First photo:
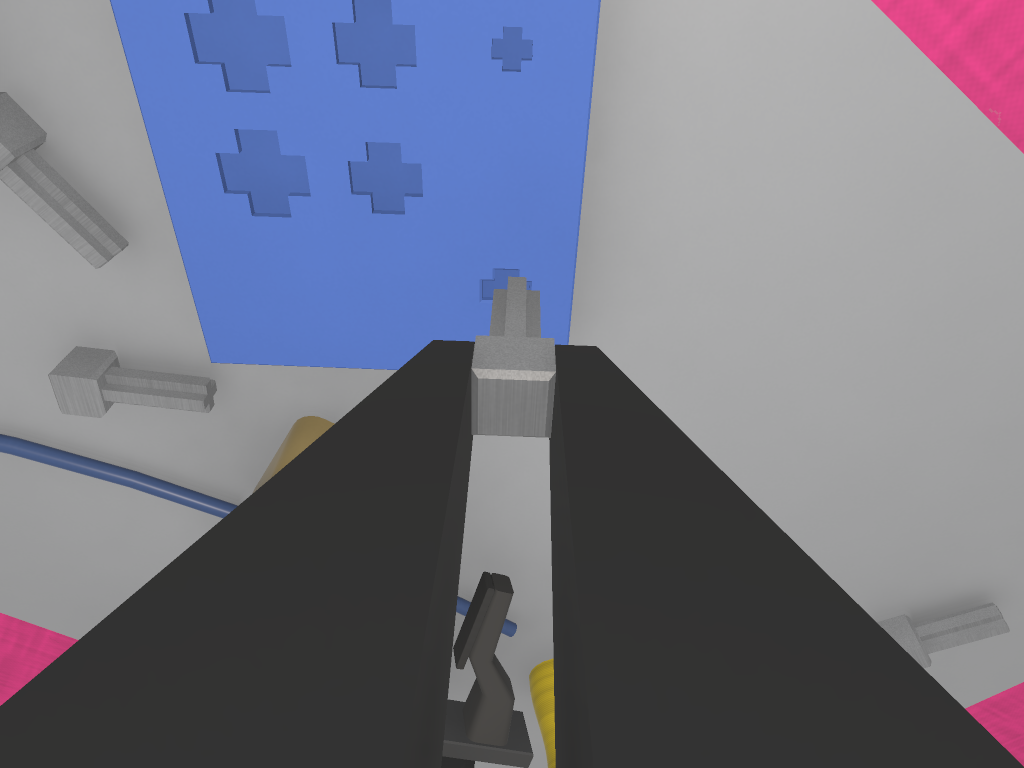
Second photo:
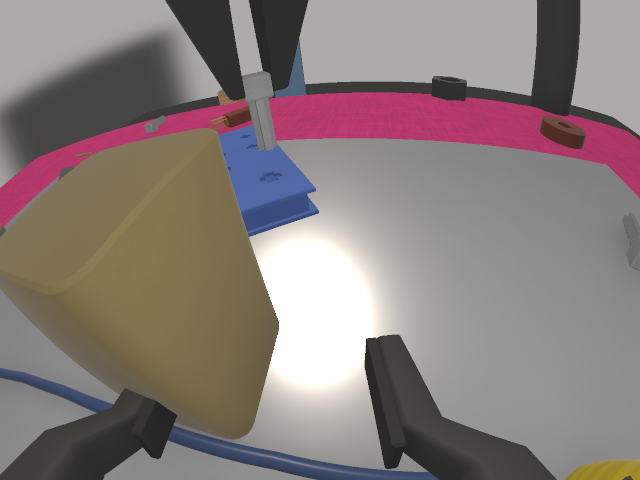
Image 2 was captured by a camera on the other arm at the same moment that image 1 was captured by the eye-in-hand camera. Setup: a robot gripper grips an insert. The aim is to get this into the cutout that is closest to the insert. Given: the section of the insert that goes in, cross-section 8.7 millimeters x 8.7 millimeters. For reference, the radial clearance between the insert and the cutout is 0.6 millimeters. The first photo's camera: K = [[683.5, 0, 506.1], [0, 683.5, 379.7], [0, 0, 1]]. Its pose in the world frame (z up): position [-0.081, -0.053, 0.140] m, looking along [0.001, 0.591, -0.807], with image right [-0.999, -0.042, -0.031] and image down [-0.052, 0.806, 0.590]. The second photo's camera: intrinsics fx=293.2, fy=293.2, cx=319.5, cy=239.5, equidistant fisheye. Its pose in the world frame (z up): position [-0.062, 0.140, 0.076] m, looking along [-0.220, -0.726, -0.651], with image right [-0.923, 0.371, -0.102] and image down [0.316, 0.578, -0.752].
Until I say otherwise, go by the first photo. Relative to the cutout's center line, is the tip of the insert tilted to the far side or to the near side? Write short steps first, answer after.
If it were straight, the insert would be seen about 29° from end-on
It's seen about 27° from end-on
Its rear end leans 29 - 27 = 2° to the near side, so its tip points to the far side
Final answer: far side

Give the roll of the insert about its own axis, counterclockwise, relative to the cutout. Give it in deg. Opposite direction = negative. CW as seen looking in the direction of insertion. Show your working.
Across its tip, its midline runs from [493, 296] to [539, 297]
Matched to the cutout, that would run from [493, 296] to [539, 297]
So it's rolled about 0°
Final answer: 0

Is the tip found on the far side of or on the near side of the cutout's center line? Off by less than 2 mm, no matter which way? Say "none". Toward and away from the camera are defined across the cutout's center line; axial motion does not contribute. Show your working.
The first photo: tip at [516, 297], cutout at [505, 292]
The second photo: tip at [267, 148], cutout at [270, 176]
Let g be the gap along the axis, d the offset away from the first photo's camera, and s the offset to the right in the first photo
s ≈ 2.3 mm
In the first photo it looks 0.8 mm out along the axis: 0.48 g + 0.88 d - 0.01 s = 0.8
In the second photo it looks 13.5 mm out along the axis: 0.89 g - 0.45 d + 0.06 s = 13.5
Solving: g = 12.1 mm, d = -5.7 mm
Final answer: near side
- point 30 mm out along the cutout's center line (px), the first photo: [499, 375]
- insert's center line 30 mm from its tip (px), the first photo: [513, 386]
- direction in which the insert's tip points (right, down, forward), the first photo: [0.03, -0.56, 0.83]
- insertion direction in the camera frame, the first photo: [0.03, -0.59, 0.81]
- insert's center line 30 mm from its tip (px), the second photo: [255, 86]
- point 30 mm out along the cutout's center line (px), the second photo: [258, 116]
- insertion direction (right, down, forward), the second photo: [0.10, 0.75, 0.65]
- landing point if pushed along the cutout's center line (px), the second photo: [272, 170]
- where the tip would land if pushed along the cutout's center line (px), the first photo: [517, 267]
